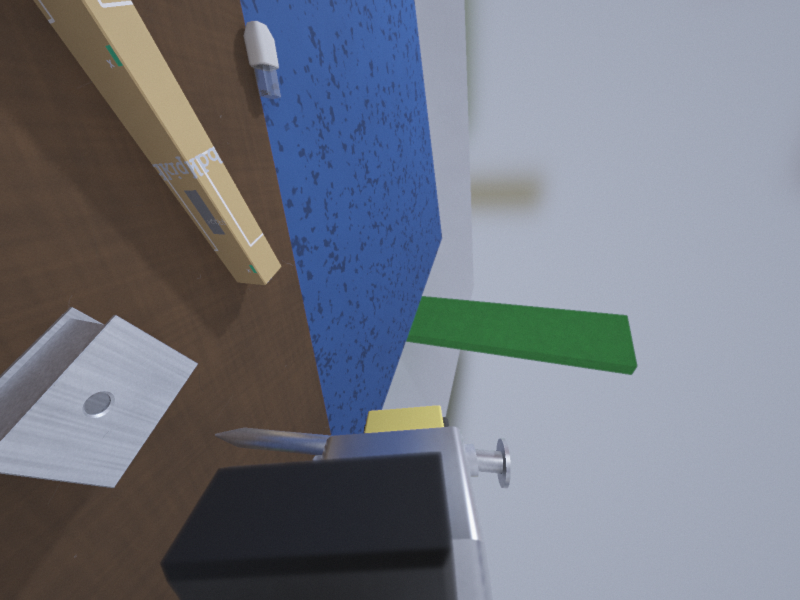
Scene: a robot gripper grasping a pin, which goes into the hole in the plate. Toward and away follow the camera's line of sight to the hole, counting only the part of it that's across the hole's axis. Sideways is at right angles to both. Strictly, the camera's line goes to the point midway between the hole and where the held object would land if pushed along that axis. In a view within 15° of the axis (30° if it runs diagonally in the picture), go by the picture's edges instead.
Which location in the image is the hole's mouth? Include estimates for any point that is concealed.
[99, 404]

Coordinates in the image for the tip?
[215, 434]

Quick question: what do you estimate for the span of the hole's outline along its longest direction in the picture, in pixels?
28

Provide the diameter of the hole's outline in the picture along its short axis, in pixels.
19

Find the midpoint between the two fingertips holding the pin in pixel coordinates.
[409, 448]

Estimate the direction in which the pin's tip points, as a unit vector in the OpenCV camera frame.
[-0.99, -0.05, 0.10]

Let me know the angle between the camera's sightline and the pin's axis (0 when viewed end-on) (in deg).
58

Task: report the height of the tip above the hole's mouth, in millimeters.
56.2

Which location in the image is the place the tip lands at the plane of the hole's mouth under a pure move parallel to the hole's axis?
[92, 394]

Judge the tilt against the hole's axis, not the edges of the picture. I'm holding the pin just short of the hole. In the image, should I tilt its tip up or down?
Up

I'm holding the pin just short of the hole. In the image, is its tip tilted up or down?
Down

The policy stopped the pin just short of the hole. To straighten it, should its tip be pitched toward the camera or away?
Its tip should be pitched away from the camera.

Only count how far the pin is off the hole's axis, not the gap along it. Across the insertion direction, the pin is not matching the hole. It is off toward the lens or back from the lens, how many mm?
Toward the lens, 4.0 mm.

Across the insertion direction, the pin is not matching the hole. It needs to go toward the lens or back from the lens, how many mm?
Back from the lens, 4.0 mm.

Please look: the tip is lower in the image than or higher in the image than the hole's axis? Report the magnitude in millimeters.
2.1 mm higher
